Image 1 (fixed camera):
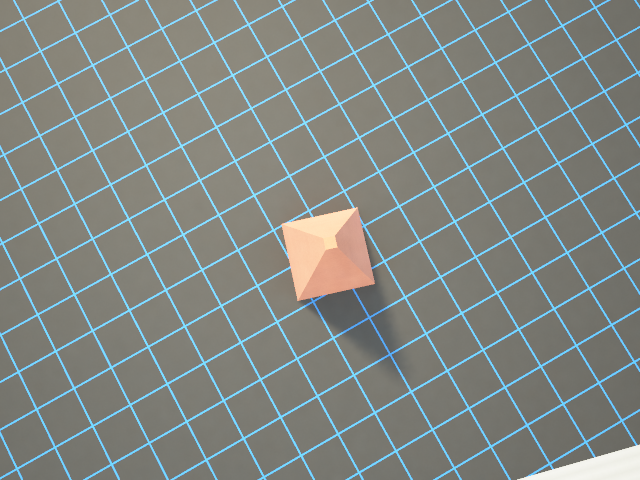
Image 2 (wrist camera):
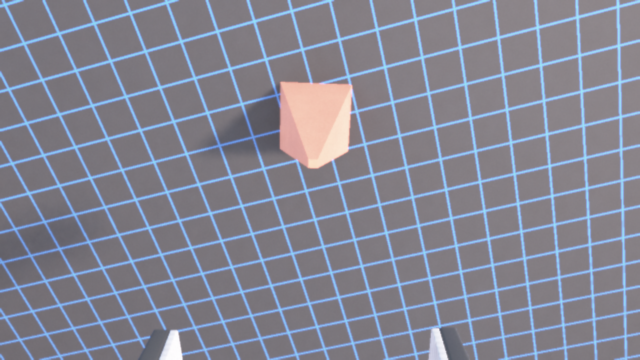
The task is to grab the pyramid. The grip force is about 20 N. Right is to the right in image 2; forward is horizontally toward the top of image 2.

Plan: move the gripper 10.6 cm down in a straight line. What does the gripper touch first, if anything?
Nothing
